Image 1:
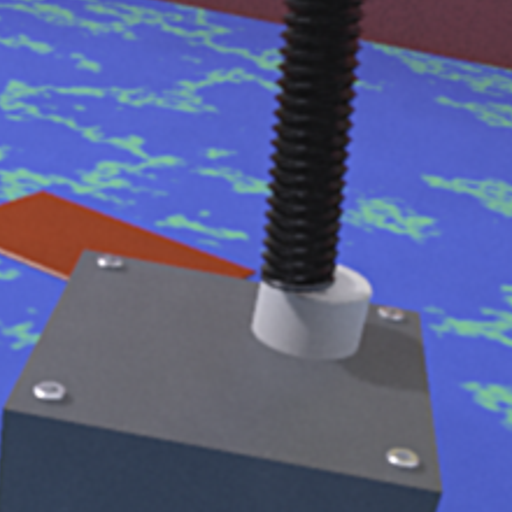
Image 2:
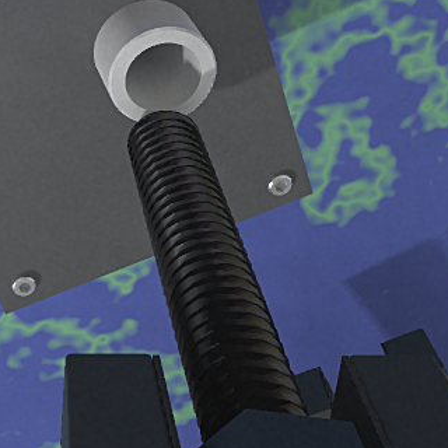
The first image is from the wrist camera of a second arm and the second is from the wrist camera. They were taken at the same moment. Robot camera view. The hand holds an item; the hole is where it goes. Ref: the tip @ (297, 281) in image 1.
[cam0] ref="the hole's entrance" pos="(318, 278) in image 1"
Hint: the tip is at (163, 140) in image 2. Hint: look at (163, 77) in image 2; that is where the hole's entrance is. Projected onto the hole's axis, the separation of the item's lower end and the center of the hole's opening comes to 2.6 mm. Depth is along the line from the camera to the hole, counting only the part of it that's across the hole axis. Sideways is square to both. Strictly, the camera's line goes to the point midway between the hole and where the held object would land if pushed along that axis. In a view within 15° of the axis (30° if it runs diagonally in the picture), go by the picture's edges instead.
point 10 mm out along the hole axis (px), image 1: (331, 219)
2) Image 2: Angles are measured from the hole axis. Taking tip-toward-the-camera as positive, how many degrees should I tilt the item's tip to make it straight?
4 degrees
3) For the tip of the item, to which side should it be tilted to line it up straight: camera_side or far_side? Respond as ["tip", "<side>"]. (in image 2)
["tip", "camera_side"]
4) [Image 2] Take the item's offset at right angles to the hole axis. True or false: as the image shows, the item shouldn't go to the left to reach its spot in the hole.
True
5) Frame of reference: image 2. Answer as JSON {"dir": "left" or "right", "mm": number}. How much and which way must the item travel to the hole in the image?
{"dir": "right", "mm": 4.9}
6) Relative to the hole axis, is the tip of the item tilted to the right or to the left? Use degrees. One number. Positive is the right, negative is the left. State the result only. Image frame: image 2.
6
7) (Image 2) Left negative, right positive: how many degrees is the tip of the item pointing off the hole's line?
6°
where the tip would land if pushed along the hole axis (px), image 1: (293, 297)
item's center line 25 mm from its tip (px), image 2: (195, 242)
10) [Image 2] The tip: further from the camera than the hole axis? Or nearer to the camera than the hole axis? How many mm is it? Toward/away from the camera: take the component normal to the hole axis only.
8.7 mm further
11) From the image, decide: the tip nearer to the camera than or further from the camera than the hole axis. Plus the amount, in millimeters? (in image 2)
8.7 mm further
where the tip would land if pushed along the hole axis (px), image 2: (158, 131)
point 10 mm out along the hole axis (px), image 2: (183, 111)
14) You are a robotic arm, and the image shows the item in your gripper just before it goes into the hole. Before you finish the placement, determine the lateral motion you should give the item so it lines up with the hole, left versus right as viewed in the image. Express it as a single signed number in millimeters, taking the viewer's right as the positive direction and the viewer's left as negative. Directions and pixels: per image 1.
+3.1 mm
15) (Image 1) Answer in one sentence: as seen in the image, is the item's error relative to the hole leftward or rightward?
Its error is leftward.
